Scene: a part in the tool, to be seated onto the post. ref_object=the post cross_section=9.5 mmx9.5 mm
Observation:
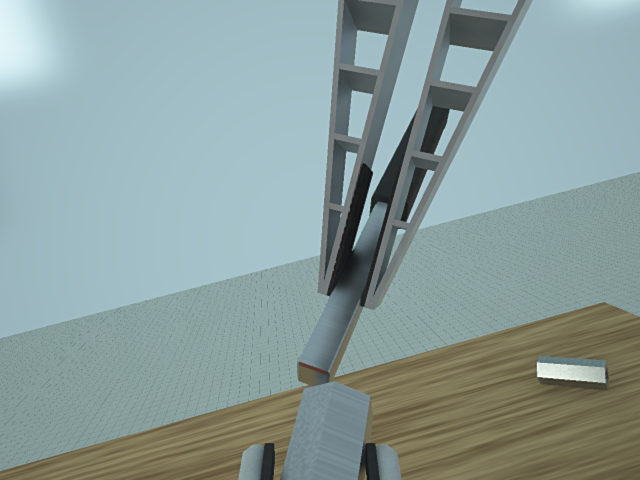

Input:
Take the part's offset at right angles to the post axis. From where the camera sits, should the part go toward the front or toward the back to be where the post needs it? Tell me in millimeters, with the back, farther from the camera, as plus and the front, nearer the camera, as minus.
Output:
-2.2 mm

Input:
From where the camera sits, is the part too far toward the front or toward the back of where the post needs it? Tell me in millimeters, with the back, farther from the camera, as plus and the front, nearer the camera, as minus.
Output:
+2.2 mm

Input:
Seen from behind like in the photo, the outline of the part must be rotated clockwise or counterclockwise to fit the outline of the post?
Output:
counterclockwise

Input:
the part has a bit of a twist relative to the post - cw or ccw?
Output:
cw

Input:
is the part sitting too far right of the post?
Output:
yes

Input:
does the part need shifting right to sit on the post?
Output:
no

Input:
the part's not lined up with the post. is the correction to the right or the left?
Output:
to the left

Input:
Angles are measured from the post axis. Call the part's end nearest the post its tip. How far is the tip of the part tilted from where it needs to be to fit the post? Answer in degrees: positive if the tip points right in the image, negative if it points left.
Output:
-9°

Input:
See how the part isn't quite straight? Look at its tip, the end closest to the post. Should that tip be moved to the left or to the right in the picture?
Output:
Right
